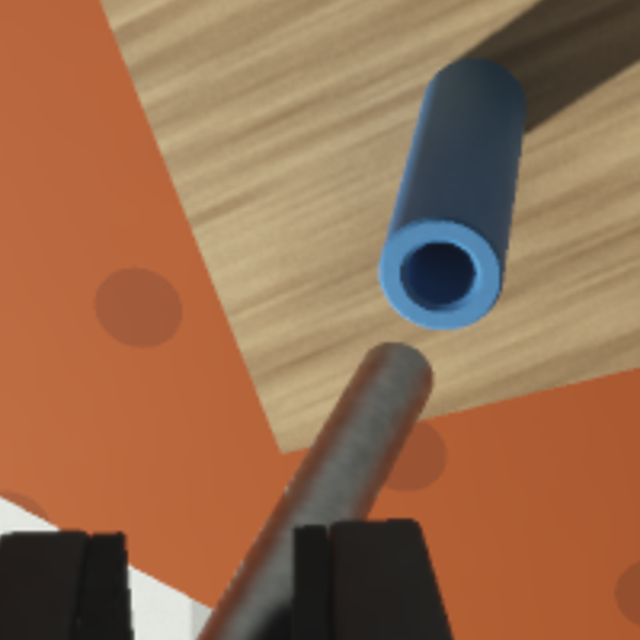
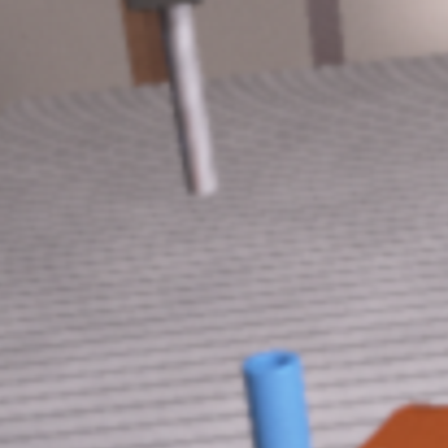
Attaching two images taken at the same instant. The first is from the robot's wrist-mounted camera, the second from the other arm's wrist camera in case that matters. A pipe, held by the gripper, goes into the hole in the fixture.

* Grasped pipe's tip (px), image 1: [396, 376]
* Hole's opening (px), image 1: [440, 275]
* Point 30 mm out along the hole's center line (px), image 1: [412, 415]
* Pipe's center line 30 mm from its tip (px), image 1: [292, 563]
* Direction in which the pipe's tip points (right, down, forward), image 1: [0.24, -0.42, 0.88]
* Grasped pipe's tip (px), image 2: [202, 188]
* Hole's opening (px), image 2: [270, 361]
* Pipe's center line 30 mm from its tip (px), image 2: [180, 46]
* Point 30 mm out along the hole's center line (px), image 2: [252, 228]
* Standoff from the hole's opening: 40 mm
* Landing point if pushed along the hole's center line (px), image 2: [228, 367]
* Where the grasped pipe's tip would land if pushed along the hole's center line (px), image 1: [437, 193]
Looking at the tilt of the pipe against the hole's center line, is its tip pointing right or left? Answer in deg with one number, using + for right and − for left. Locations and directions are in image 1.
+8
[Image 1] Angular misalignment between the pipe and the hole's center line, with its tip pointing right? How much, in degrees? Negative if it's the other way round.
+8
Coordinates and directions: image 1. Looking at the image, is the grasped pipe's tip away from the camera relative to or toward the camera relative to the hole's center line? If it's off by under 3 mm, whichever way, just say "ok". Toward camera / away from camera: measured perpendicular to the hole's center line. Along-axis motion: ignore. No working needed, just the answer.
Toward
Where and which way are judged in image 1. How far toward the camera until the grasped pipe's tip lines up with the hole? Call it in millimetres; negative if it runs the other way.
-9
